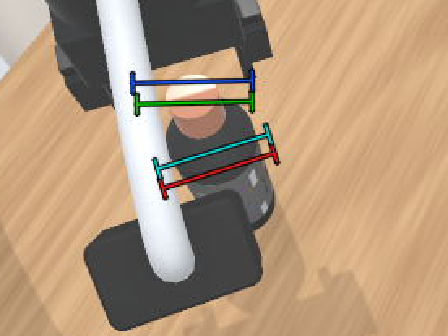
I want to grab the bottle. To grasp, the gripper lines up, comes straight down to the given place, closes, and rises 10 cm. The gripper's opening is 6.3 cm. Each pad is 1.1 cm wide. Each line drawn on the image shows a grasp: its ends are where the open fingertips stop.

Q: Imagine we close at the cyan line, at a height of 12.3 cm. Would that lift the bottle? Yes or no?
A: No
